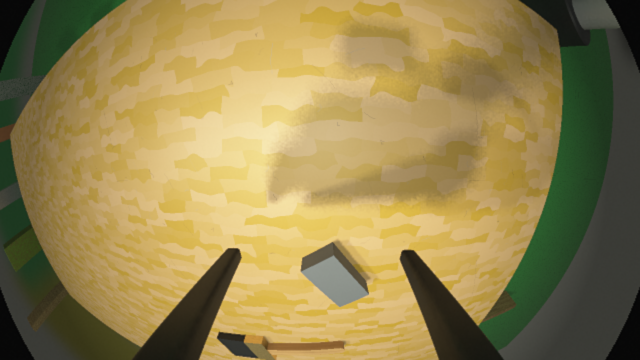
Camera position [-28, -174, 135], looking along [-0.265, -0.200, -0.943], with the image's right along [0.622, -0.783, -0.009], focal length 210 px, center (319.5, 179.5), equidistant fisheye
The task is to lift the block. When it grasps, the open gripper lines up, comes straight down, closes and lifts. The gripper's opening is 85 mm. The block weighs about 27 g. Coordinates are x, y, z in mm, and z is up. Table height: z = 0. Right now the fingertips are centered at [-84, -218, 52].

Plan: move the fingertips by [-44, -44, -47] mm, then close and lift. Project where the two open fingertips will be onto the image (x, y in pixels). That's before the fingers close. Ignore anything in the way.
[280, 275] and [378, 274]

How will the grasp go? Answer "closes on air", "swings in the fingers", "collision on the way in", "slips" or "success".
success

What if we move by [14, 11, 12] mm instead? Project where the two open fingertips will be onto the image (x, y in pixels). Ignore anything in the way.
[226, 239] and [416, 241]

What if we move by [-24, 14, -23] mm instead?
[219, 240] and [347, 246]

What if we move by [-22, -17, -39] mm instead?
[263, 250] and [376, 251]

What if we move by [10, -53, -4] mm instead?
[329, 284] and [453, 272]

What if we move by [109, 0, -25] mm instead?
[370, 82] and [492, 104]

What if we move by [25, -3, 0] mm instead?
[268, 226] and [437, 224]
